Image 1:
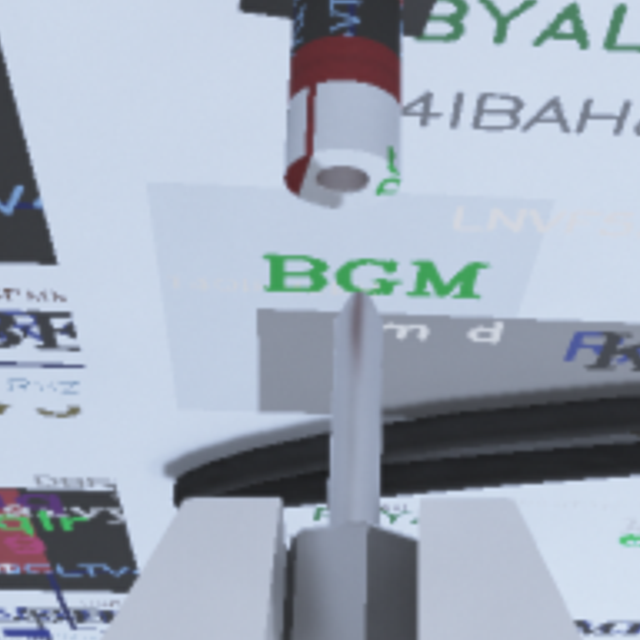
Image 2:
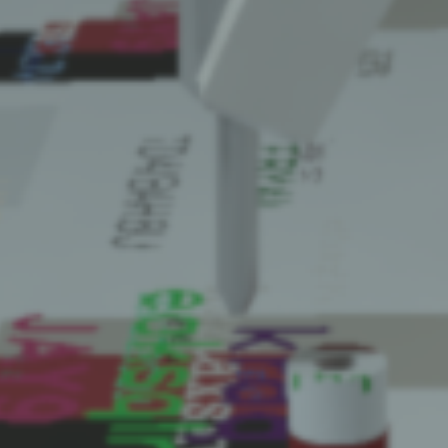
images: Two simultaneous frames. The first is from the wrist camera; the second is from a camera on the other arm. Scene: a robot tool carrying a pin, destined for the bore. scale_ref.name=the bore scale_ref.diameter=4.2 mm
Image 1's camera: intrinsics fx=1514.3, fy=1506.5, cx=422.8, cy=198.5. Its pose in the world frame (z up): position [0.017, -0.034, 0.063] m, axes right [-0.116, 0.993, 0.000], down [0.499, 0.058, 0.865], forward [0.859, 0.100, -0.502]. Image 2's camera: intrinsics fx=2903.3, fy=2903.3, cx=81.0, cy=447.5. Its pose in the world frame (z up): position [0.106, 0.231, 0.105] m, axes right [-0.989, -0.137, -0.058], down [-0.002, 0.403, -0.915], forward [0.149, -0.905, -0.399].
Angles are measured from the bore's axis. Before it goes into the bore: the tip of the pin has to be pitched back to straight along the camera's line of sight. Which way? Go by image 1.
Toward the lens
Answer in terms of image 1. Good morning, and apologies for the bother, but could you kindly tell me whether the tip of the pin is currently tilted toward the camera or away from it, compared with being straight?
Away
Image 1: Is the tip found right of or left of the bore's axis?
Right
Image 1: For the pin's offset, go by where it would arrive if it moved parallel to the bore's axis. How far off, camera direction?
9.3 mm too far from the camera.
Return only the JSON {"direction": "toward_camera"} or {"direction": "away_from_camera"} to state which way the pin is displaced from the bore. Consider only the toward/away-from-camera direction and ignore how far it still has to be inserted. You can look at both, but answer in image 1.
{"direction": "away_from_camera"}
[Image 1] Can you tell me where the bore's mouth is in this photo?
(342,180)
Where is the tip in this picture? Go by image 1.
(360,296)
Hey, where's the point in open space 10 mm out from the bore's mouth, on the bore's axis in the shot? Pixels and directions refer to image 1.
(339,289)
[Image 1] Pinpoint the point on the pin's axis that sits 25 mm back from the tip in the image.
(351,584)
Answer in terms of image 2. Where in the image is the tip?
(237,312)
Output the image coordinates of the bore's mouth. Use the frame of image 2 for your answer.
(336,362)
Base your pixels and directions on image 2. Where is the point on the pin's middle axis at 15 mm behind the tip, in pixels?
(237,161)
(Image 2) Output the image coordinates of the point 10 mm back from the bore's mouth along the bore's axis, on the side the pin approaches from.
(334,264)
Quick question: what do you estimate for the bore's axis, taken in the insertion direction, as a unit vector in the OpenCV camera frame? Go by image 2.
[0.06, 0.92, 0.40]
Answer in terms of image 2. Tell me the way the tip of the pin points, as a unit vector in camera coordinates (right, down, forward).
[0.02, 0.92, 0.40]
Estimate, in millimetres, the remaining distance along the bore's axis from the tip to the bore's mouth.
6.0 mm
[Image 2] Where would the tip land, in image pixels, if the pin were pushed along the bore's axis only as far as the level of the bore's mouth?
(239,371)
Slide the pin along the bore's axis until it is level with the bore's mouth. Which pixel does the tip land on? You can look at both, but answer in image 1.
(361,234)
